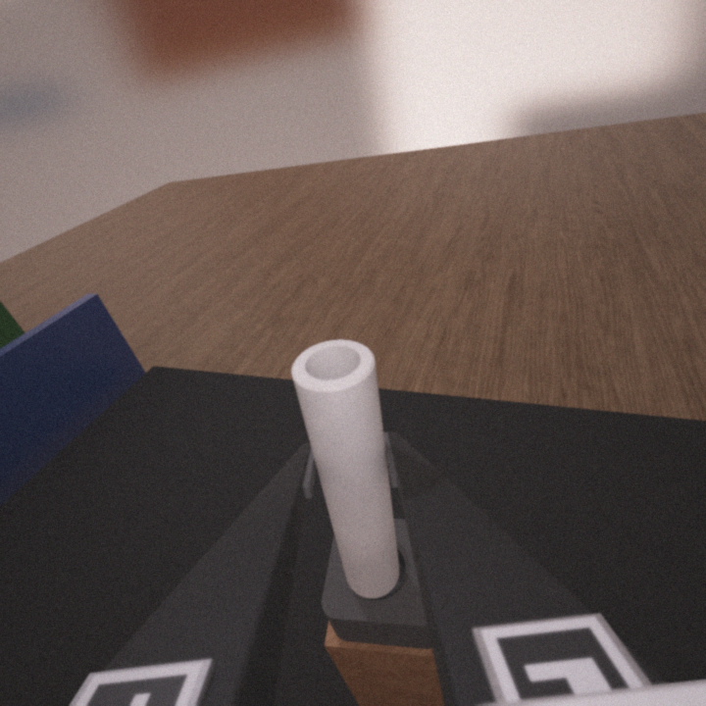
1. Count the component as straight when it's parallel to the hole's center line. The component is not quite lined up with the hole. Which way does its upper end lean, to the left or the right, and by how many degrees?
To the right, 3.7°
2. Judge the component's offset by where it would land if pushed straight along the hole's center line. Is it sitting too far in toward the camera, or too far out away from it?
Too far in toward the camera
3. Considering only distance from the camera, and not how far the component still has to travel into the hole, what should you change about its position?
Move it farther from the camera
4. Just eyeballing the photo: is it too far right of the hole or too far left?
It's too far left.
